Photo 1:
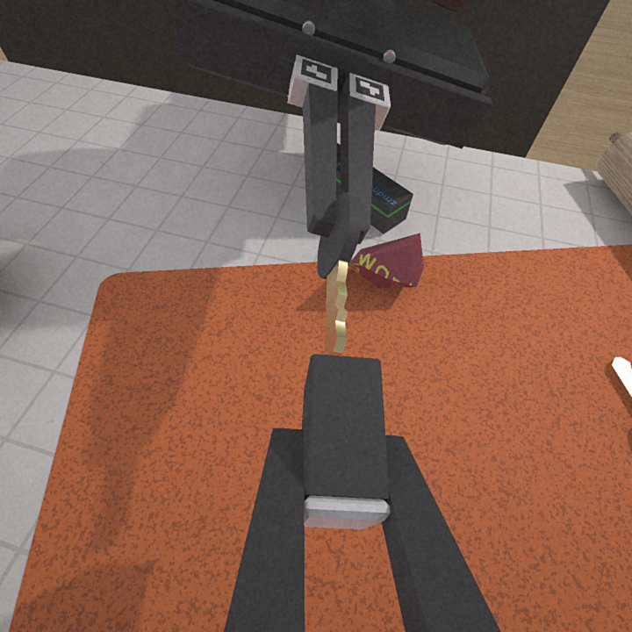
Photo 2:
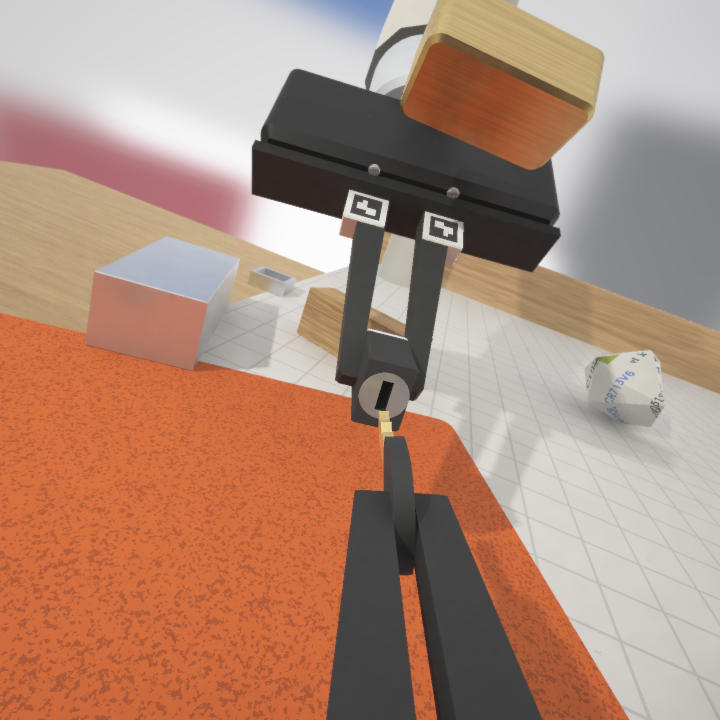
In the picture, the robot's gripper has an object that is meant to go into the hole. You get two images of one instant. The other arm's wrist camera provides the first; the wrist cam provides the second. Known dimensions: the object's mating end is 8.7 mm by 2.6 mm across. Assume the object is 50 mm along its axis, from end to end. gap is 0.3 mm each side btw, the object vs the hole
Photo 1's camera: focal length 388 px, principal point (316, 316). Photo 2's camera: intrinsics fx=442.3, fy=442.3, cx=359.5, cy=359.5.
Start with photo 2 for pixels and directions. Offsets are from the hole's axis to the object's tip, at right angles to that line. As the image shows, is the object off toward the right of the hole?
No

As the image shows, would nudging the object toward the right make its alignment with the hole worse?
No

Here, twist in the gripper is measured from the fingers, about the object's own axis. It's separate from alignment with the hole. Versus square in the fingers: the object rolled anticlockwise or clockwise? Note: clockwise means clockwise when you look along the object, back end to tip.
anticlockwise

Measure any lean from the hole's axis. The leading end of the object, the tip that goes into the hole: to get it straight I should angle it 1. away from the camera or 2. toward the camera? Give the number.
2

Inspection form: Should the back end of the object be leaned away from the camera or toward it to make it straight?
The back end should be leaned 3° away from the camera.

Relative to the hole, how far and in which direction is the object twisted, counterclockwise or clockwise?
It's twisted 16° counterclockwise.

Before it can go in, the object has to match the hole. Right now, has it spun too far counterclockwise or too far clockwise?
counterclockwise

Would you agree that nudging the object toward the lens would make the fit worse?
No

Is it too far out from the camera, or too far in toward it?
Too far out from the camera, 3.5 mm.

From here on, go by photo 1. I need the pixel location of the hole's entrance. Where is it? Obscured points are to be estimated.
(339, 376)

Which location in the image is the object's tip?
(335, 354)

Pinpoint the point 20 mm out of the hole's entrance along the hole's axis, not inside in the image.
(339, 304)

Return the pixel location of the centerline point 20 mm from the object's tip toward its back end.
(336, 287)

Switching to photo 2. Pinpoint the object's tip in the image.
(383, 419)

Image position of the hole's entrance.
(384, 396)

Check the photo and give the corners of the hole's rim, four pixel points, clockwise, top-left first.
(383, 380), (394, 383), (385, 411), (374, 409)

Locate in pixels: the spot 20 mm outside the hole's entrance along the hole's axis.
(388, 430)

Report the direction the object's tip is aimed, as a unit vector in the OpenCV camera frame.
[-0.02, -0.30, 0.95]

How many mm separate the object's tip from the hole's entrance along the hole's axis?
7.4 mm

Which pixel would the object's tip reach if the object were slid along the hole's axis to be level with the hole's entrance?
(381, 407)

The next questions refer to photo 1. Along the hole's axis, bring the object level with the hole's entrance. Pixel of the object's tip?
(335, 382)
